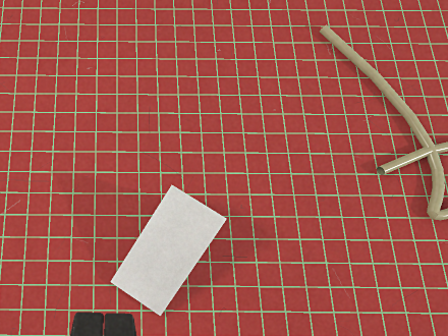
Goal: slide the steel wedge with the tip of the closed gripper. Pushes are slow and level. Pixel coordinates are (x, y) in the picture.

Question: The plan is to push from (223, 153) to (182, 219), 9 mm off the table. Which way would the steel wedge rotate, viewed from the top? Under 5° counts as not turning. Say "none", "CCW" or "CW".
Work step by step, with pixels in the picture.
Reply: In the picture, it goes mostly down.
The center of mass is at (171, 240).
The push's line passes through the center of mass.
Pushing down, through the center of mass, slides it with almost no turn.
Answer: none
